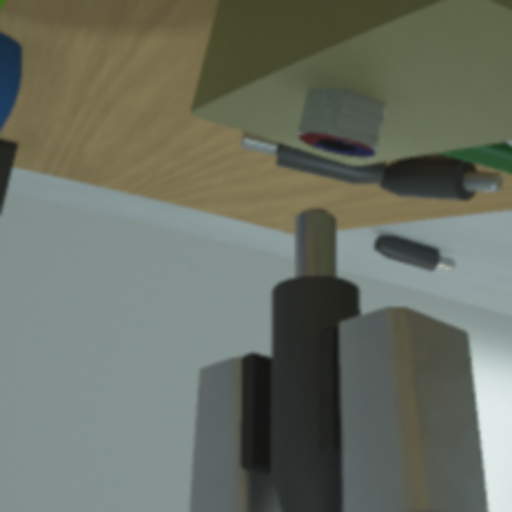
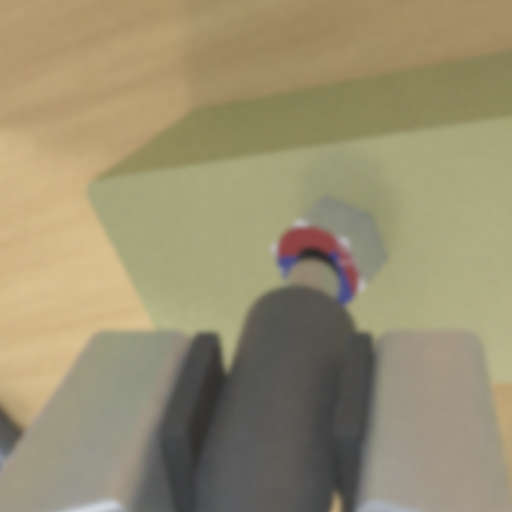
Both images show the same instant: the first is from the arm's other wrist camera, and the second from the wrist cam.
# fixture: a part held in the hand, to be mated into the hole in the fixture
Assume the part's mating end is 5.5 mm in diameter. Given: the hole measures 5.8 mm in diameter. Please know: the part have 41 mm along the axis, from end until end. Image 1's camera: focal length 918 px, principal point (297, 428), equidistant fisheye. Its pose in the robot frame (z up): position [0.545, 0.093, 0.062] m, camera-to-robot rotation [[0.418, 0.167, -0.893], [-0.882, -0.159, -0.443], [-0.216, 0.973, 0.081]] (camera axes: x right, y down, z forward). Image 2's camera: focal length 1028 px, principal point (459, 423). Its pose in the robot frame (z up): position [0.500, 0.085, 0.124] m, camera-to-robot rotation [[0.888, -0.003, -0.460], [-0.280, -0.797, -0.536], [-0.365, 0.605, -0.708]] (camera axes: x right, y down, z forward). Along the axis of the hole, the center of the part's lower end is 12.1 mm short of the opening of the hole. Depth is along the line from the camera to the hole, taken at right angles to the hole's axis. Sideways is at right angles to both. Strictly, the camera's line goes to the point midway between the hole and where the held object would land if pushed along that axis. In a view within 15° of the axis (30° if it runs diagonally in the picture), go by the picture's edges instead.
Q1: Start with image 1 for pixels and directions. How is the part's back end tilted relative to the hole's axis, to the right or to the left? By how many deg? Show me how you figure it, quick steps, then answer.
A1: Tip at (315, 214)
30 mm back along its center line: (316, 438)
If it were straight, that would be at (265, 437)
The difference has a component of 48.4 px to the right
At about 7.95 px/mm, that's 48.4 / 7.95 = 6.1 mm
Its back end leans asin(6.1 / 30) = 12° that way, so its tip points to the left
Final answer: 12° right
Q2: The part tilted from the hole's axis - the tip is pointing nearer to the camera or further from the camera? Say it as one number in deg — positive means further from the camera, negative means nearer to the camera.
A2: 18
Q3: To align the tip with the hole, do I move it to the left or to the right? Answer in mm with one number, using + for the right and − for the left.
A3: 0.8
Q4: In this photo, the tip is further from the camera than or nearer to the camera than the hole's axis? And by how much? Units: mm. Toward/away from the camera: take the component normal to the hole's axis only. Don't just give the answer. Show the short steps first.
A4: Image 1: tip at (315, 214), hole at (337, 145)
Image 2: tip at (313, 279), hole at (317, 267)
Let g be the gap along the axis, d the offset away from image 1's camera, and s the offset to the right in image 1
s ≈ -0.8 mm
In image 1 it looks 9.6 mm out along the axis: 0.97 g + 0.23 d = 9.6
In image 2 it looks 1.2 mm out along the axis: 0.68 g + 0.73 d + 0.1 s = 1.2
Solving: g = 12.2 mm, d = -9.6 mm
Final answer: 9.6 mm nearer
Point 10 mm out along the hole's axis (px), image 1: (322, 211)
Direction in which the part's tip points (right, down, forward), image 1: [0.00, -0.97, 0.23]
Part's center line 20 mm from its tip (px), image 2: (288, 388)
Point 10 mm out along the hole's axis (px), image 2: (276, 311)
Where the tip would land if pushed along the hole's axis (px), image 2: (363, 226)
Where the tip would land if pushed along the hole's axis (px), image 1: (335, 128)
